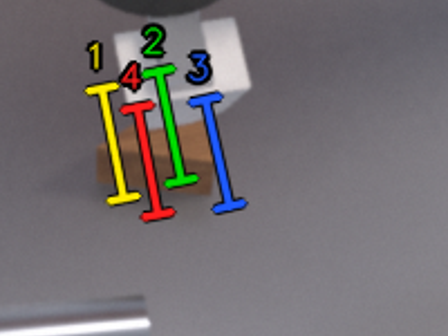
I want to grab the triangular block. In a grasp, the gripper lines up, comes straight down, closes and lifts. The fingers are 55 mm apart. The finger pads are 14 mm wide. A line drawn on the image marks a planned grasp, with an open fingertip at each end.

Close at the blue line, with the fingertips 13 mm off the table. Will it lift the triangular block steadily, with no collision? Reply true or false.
true
